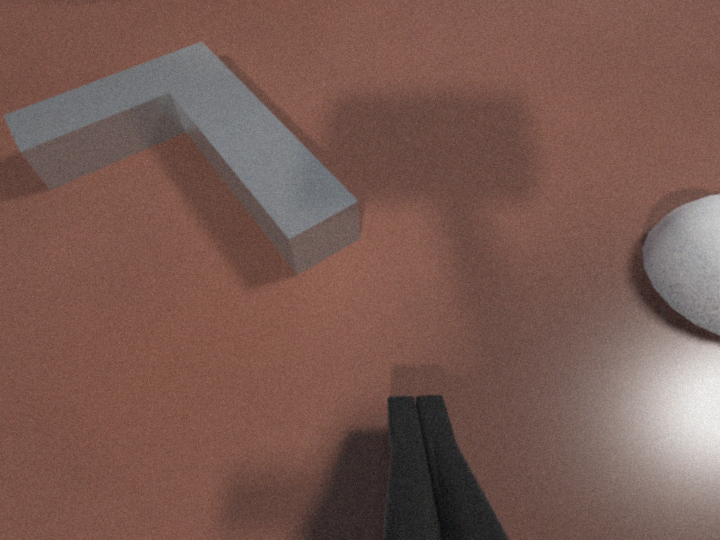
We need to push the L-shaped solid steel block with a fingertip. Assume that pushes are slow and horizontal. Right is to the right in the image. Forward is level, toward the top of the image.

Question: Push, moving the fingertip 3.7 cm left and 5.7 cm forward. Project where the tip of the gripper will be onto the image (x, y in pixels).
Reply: (271, 213)

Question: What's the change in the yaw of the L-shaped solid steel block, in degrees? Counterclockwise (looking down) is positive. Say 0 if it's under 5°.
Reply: 0

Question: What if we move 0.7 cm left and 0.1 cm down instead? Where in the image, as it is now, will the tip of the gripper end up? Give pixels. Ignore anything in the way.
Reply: (381, 414)

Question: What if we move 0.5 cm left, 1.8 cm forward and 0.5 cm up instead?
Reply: (389, 329)
